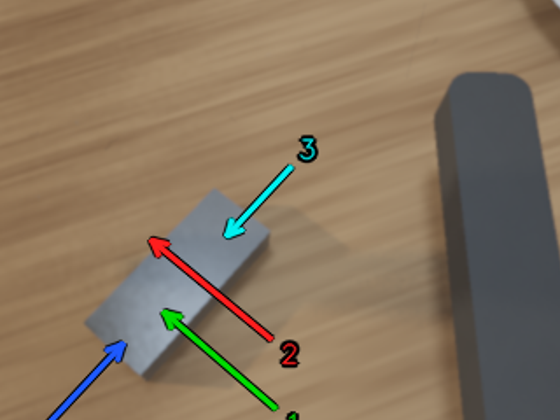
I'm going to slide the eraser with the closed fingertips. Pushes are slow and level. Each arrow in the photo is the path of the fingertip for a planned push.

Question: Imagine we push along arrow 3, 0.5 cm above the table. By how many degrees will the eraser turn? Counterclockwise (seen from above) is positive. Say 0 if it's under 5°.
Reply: 0
